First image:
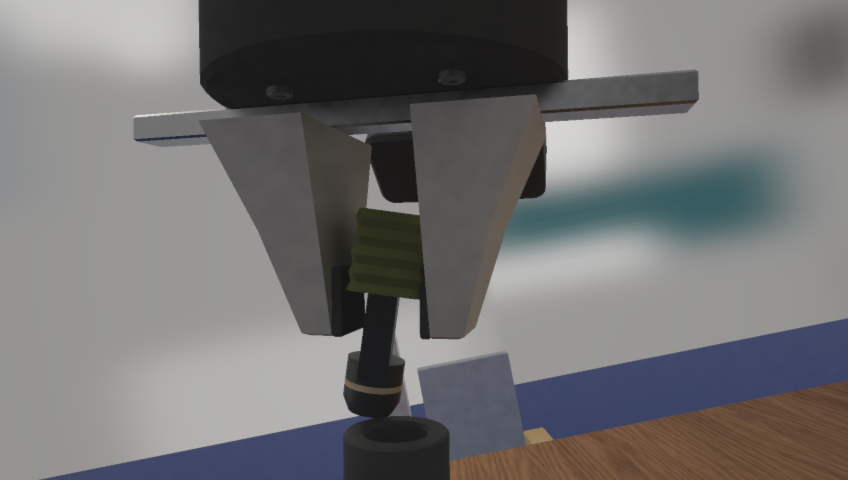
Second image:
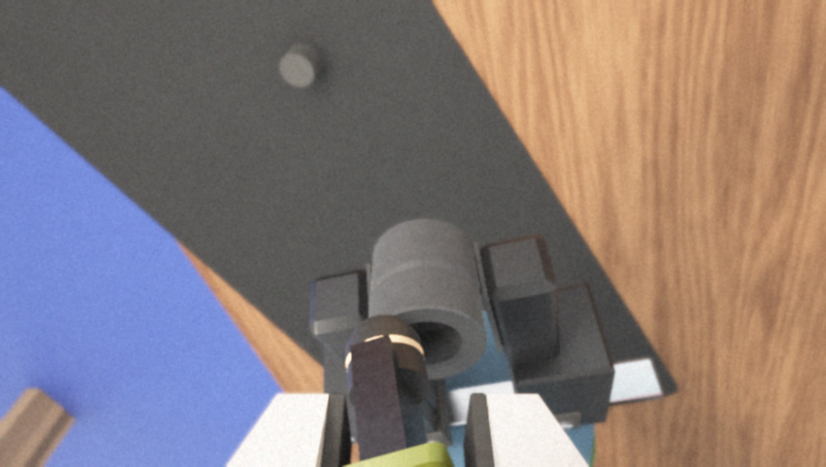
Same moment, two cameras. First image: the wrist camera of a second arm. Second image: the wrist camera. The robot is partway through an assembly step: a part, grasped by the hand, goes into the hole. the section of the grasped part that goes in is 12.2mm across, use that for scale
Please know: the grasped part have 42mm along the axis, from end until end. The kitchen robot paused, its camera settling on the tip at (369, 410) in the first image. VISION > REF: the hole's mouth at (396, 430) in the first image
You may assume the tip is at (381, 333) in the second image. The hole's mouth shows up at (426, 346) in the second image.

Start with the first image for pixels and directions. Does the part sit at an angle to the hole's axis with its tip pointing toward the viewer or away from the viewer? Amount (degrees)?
2° away

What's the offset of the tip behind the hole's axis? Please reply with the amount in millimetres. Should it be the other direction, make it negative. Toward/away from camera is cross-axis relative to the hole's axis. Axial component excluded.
8.4

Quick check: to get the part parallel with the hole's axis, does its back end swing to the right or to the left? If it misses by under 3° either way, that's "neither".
Left
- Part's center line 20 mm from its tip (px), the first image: (382, 317)
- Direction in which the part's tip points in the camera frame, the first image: [-0.13, 0.99, 0.04]
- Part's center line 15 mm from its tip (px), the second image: (392, 414)
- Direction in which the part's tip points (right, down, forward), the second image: [-0.15, -0.63, 0.76]
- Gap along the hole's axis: 1.9 mm
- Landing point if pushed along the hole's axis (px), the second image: (381, 324)
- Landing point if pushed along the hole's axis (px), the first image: (369, 419)

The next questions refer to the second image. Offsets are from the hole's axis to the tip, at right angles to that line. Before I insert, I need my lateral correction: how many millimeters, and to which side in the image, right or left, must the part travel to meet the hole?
7.8 mm, right

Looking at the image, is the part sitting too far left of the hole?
Yes
